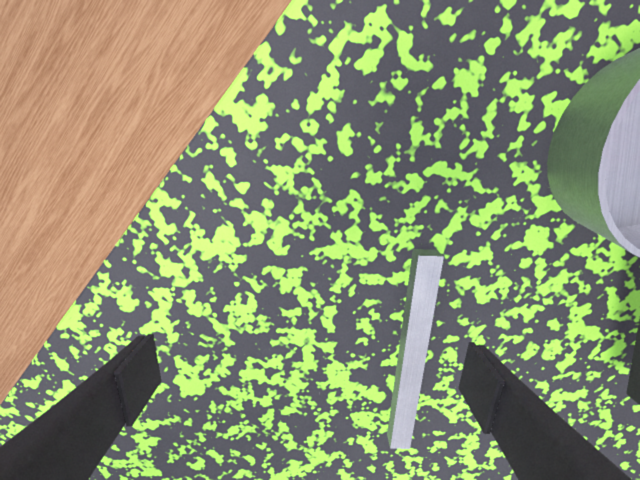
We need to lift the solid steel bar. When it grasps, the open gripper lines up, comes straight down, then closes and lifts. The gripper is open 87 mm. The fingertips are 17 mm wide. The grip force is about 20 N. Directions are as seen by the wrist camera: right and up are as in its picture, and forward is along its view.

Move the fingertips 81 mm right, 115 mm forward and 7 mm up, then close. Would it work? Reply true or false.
false

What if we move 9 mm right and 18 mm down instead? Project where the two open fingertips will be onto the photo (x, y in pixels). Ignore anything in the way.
(189, 419) and (493, 426)

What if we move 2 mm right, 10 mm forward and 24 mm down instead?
(182, 420) and (455, 426)
